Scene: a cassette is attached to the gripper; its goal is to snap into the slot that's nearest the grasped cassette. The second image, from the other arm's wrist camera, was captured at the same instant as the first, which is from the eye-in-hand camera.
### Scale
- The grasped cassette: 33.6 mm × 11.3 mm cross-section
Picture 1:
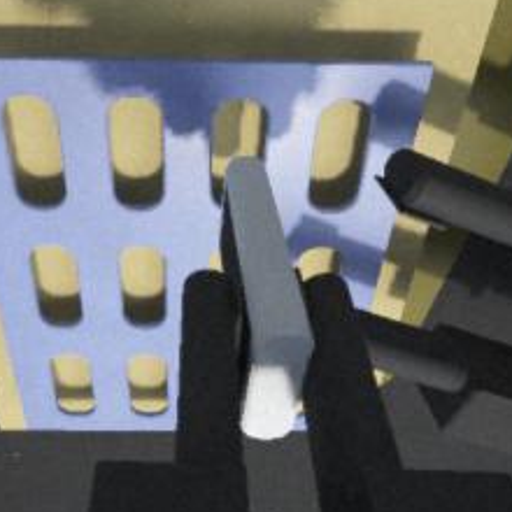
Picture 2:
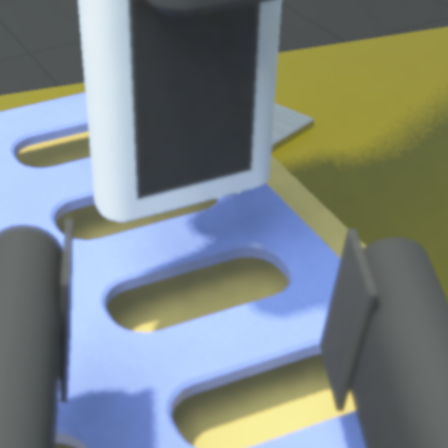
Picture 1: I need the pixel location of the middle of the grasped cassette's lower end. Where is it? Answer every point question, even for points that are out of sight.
(240, 206)

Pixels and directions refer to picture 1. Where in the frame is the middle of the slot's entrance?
(238, 159)

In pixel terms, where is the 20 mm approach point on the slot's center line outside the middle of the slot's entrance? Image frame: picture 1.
(242, 191)

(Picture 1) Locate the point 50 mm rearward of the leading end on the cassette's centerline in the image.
(264, 327)

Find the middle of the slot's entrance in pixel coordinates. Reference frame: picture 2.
(198, 284)

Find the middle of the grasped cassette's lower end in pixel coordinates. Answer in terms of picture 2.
(182, 190)

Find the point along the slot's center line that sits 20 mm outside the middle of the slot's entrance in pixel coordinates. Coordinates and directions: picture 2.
(199, 203)

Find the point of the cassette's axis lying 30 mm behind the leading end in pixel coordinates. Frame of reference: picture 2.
(182, 44)

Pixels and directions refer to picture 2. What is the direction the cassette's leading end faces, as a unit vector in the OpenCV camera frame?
[0.06, 0.77, 0.63]

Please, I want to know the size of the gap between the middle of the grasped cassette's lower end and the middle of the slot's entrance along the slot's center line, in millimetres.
23.6 mm

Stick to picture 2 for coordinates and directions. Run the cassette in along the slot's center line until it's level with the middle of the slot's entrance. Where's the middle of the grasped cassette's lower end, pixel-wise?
(183, 286)

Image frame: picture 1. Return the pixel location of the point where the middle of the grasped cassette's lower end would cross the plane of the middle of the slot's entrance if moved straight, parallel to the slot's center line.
(235, 167)

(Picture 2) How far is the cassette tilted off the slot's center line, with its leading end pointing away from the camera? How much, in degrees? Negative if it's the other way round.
+3

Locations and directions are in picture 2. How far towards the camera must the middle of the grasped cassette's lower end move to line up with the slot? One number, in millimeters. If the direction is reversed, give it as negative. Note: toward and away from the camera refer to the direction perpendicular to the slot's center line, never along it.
-0.7

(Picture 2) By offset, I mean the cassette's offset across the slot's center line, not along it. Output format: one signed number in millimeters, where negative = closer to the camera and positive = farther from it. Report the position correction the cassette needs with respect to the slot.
0.7

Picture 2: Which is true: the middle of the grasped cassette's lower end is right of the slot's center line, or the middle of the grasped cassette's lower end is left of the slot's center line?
Left

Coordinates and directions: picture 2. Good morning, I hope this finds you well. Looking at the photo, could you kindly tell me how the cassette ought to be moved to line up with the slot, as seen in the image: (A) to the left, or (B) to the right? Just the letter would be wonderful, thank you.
B

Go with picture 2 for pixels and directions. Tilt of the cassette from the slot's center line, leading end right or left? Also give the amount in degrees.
0°

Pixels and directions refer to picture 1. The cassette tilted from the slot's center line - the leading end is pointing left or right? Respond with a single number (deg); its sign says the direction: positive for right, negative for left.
-2

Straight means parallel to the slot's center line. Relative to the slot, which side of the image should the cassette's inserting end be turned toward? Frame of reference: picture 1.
Right

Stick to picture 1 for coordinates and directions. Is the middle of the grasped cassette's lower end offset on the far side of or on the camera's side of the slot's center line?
Far side

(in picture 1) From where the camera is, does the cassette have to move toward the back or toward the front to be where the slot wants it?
front
